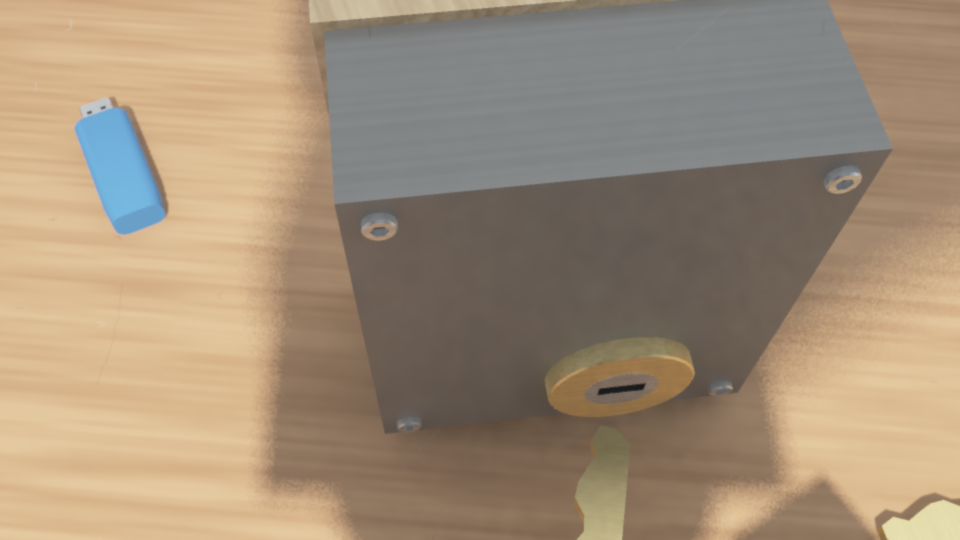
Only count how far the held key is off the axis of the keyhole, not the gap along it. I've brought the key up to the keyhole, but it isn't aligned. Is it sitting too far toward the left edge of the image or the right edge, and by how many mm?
The left edge, 4.3 mm

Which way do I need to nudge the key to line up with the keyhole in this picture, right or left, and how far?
Right, 4.3 mm

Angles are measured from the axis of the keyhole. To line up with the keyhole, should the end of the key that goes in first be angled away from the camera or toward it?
toward

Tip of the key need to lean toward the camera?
Yes

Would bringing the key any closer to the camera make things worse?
Yes

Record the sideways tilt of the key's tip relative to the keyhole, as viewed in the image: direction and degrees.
Right, 15°

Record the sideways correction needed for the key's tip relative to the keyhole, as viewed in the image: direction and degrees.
Left, 15°

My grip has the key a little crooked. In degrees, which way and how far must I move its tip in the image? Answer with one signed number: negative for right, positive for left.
15°
